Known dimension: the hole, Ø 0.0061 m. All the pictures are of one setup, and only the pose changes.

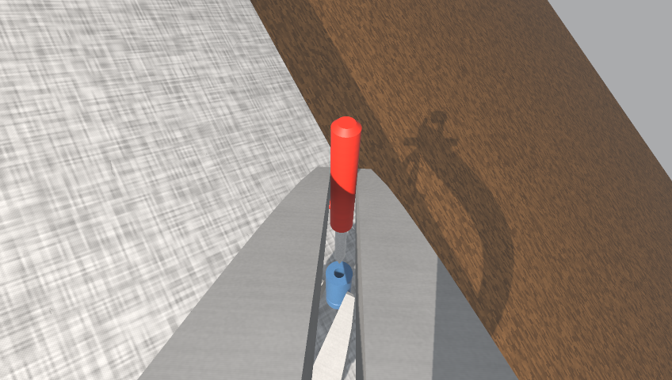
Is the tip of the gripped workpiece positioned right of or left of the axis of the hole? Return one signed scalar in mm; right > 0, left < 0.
-0.1
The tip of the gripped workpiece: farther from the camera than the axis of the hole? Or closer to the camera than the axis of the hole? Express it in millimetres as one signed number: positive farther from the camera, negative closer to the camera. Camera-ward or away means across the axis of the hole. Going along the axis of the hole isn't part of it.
0.1
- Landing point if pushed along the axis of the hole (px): [339, 272]
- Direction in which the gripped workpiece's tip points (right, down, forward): [-0.02, 0.64, 0.77]
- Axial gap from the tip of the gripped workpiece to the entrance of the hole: 11.6 mm

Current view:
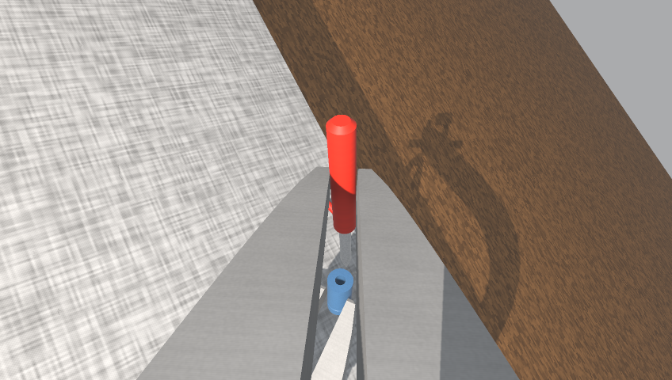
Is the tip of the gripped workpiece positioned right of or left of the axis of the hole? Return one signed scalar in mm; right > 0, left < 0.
2.8
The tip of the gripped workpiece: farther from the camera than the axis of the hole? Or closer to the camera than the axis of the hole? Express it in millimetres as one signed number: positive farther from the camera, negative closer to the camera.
-1.5
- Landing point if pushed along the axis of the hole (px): [344, 283]
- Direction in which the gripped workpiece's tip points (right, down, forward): [0.04, 0.66, 0.75]
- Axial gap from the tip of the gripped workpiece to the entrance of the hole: 20.2 mm
